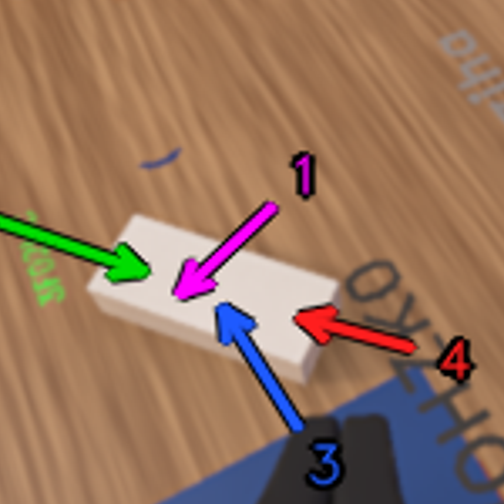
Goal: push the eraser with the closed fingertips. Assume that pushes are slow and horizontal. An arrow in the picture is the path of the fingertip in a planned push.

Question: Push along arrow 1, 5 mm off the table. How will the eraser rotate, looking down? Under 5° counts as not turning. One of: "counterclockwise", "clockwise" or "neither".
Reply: counterclockwise
